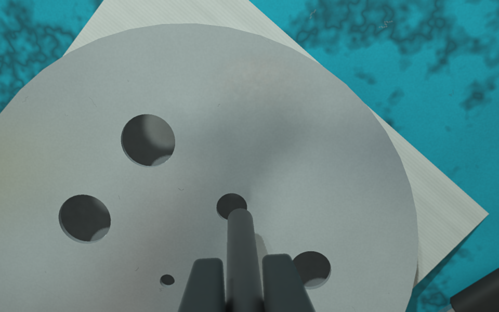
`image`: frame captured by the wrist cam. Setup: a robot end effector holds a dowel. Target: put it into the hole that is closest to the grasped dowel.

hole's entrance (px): [231, 207]
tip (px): [240, 220]
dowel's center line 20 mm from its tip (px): [241, 247]
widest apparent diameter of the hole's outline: 31 px
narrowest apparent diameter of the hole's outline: 29 px
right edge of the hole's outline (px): [247, 209]
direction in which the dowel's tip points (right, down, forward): [-0.04, -0.22, 0.97]
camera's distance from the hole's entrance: 15.3 cm
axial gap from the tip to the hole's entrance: 11.7 mm
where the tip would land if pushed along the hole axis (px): [241, 207]
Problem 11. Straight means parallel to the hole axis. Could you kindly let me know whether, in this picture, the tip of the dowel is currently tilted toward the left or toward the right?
The tip is tilted toward the left.
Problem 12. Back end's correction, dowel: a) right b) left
b
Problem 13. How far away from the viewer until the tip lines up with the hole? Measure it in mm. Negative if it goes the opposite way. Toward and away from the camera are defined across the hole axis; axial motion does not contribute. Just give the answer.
0.4
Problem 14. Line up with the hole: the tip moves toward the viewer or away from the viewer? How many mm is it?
away, 0.4 mm
